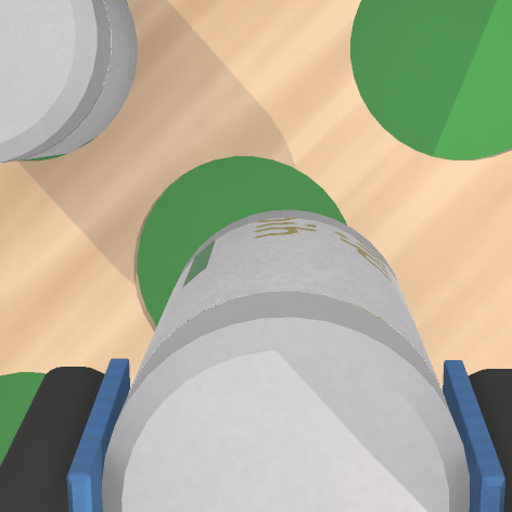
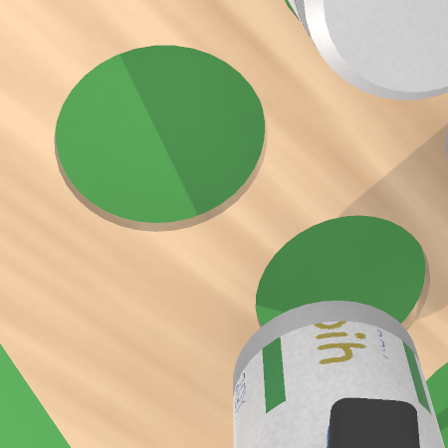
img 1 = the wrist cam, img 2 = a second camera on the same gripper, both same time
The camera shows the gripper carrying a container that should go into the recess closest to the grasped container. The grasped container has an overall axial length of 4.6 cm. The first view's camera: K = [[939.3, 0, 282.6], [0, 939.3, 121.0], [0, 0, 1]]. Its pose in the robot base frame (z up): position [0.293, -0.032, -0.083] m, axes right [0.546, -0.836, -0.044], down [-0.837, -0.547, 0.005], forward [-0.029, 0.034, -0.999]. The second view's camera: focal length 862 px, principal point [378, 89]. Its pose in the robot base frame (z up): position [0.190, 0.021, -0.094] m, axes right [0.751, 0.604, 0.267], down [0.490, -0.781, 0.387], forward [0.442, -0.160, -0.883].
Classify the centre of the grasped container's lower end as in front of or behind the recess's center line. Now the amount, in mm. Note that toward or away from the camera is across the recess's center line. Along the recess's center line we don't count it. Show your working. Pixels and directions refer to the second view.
Leading end at [325, 366], recess at [345, 293]
Gap along the axis ≈ 10.4 mm
Pushed straight in, it lands at [312, 326]
Its miss has a component of 19.5 px away from the viewer
Scale that way ≈ 4.55 px/mm
Offset = 19.5 / 4.55 = 4.3 mm
=> 4.3 mm behind
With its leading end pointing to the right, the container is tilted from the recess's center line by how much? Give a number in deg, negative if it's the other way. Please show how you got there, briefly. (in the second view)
Leading end at [325, 366]
10 mm back along its center line: [332, 412]
If it were straight, that would be at [339, 410]
The difference has a component of 7.4 px to the left
At about 6.61 px/mm, that's 7.4 / 6.61 = 1.1 mm
Its rear end leans asin(1.1 / 10) = 6° that way, so its leading end points to the right
=> 6
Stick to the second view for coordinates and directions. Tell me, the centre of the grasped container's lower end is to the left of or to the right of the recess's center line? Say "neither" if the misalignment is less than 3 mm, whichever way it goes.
left
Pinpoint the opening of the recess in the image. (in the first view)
[244, 267]
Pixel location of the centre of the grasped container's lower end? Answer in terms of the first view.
[287, 321]
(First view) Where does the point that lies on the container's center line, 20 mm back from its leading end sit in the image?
[286, 382]
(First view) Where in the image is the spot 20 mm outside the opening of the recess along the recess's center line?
[229, 294]
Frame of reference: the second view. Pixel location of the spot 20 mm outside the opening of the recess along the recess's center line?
[375, 371]
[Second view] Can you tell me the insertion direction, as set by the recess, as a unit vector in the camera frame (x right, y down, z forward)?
[-0.27, -0.39, 0.88]
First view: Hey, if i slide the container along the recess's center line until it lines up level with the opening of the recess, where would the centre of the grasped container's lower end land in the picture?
[290, 305]
